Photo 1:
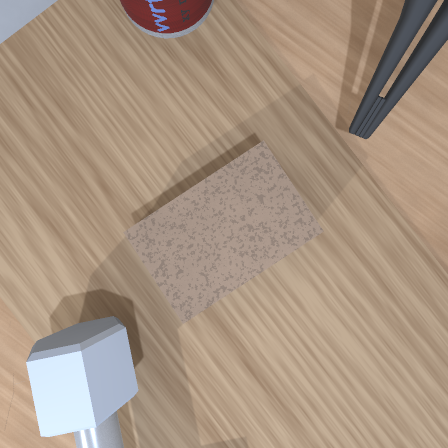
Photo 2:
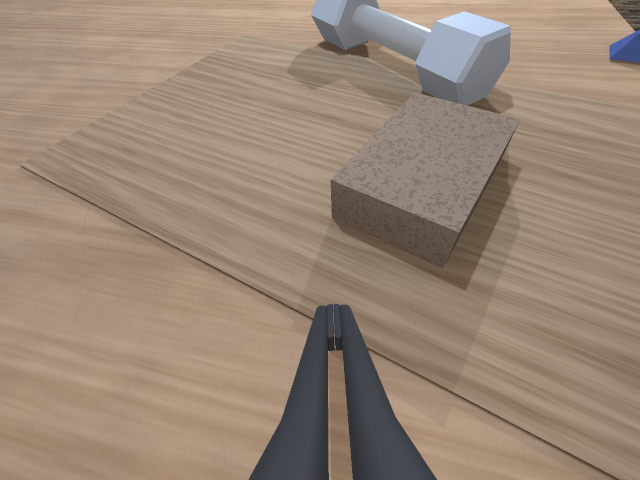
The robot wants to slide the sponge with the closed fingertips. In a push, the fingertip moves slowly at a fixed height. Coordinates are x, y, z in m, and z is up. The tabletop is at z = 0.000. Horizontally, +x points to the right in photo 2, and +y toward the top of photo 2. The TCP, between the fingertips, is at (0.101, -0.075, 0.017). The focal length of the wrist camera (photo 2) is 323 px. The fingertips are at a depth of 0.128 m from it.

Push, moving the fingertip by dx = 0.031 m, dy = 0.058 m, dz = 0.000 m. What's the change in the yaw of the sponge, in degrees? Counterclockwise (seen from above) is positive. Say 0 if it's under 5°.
0

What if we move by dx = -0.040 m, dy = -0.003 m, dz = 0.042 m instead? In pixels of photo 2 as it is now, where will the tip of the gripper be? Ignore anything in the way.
(195, 258)
